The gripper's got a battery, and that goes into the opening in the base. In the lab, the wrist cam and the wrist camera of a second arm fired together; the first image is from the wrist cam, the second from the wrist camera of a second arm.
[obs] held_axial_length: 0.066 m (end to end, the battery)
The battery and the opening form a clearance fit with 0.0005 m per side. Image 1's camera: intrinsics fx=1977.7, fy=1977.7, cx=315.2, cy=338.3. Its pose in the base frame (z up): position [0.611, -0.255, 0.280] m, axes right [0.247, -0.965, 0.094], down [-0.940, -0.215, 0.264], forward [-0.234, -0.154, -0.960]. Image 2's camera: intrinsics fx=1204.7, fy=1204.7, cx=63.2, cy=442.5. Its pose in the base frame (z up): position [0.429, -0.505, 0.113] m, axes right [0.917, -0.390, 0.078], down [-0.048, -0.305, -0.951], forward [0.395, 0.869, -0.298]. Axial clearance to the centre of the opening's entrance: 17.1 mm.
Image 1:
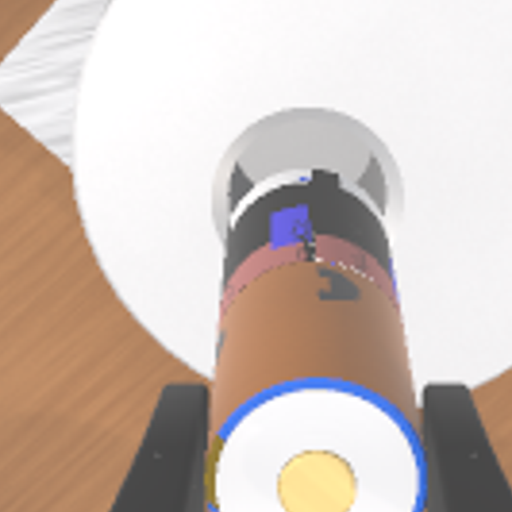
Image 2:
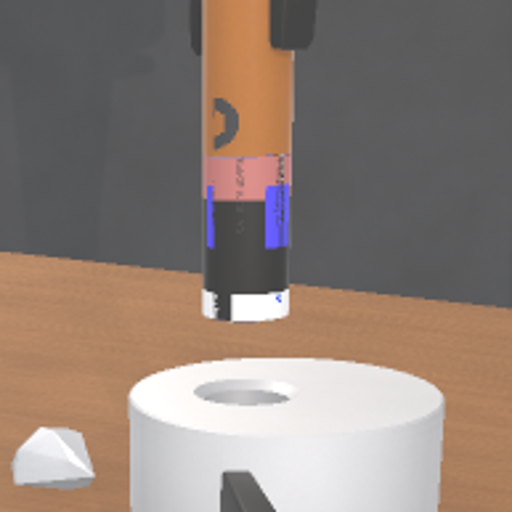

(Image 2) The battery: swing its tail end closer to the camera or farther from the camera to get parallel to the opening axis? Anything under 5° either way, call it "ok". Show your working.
If it were straight, the battery would be seen about 79° from end-on
It's seen about 79° from end-on
Its tail end leans 79 - 79 = 0°
=> ok
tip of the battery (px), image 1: (307, 246)
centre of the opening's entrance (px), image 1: (307, 201)
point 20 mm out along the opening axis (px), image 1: (310, 251)
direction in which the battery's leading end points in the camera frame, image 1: [-0.02, -0.34, 0.94]
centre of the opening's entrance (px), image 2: (246, 391)
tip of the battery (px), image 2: (245, 314)
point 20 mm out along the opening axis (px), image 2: (247, 301)
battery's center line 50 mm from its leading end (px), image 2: (248, 73)
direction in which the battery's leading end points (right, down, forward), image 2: [0.03, 0.96, 0.29]
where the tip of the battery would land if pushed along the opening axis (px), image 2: (244, 391)
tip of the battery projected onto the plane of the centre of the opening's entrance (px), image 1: (304, 204)
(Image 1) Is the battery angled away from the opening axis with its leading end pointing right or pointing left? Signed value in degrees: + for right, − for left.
0
